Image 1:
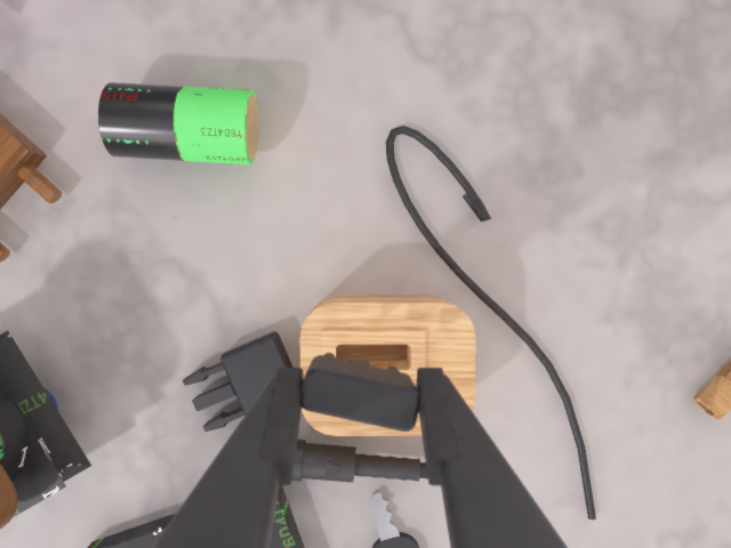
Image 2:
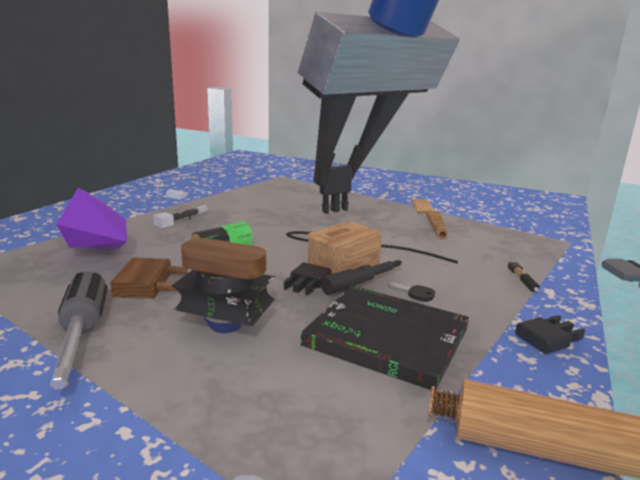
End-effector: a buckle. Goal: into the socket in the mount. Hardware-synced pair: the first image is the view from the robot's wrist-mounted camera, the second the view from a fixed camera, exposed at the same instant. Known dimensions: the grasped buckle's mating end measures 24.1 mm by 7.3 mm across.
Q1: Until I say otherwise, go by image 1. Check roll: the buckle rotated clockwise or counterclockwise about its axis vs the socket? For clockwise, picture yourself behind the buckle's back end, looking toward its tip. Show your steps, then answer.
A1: Across its tip, its midline runs from (324,363) to (394,378)
Matched to the socket, that would run from (323,371) to (394,371)
So it's rolled about 12° clockwise
=> Clockwise

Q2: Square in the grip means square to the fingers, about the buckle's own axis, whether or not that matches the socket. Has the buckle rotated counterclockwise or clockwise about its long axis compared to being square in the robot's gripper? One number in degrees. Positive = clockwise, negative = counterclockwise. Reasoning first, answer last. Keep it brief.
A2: Across its tip, its midline runs from (324,363) to (394,378)
Square in the fingers, that would run from (323,371) to (394,371)
So it's rolled about 12° clockwise
=> +12

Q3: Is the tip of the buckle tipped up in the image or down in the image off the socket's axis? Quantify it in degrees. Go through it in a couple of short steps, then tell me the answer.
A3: Tip at (359,371)
30 mm back along its center line: (359,392)
If it were straight, that would be at (358,398)
The difference has a component of 5.6 px up in the image
At about 3.95 px/mm, that's 5.6 / 3.95 = 1.4 mm
Its back end leans asin(1.4 / 30) = 3° that way, so its tip points down in the image
=> 3° down

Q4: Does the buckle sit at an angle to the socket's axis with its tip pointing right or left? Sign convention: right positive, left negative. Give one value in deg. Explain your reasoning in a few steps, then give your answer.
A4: Tip at (359,371)
30 mm back along its center line: (359,392)
If it were straight, that would be at (358,398)
The difference has a component of 1.1 px right
At about 4.01 px/mm, that's 1.1 / 4.01 = 0.3 mm
Its back end leans asin(0.3 / 30) = 1° that way, so its tip points left
=> -1

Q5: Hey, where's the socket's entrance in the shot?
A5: (373,357)

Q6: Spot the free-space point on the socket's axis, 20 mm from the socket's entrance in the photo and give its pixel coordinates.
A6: (374,370)

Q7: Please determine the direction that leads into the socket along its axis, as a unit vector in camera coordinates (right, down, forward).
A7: [0.00, -0.06, 1.00]

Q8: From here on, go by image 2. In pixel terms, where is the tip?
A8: (335,211)

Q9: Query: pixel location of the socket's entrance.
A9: (337,232)

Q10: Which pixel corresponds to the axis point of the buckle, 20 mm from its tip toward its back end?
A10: (335,188)

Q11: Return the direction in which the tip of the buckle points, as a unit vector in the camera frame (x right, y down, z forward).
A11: [-0.01, 0.95, 0.31]

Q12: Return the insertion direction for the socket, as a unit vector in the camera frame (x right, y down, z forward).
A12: [-0.03, 0.94, 0.35]

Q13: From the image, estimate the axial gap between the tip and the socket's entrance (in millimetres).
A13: 20.2

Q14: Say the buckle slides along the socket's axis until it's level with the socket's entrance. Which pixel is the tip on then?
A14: (334,233)

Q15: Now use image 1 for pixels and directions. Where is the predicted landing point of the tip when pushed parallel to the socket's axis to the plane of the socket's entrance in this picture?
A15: (359,357)
